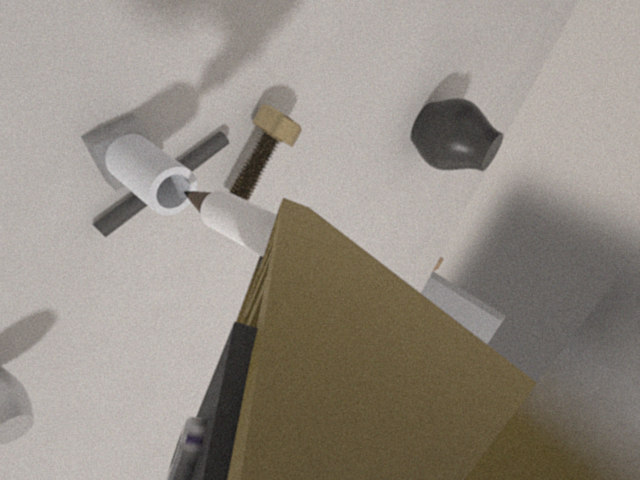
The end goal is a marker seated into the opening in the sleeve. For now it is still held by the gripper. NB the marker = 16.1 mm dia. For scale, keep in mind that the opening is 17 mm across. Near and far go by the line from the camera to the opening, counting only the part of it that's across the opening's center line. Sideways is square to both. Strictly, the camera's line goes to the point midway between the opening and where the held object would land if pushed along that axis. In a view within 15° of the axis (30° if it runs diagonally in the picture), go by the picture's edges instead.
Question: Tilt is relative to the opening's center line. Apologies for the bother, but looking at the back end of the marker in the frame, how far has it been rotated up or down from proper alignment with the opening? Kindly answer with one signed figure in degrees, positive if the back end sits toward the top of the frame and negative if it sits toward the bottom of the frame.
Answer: +6°

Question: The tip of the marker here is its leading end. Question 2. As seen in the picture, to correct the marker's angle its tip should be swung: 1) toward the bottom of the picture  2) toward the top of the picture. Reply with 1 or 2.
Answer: 2

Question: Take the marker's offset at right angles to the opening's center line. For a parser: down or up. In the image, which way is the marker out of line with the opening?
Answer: up

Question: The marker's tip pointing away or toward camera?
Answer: away

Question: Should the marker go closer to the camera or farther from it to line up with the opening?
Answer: Closer

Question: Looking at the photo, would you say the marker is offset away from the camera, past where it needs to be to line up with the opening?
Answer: Yes

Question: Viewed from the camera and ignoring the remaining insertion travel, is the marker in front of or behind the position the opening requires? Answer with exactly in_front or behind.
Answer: behind
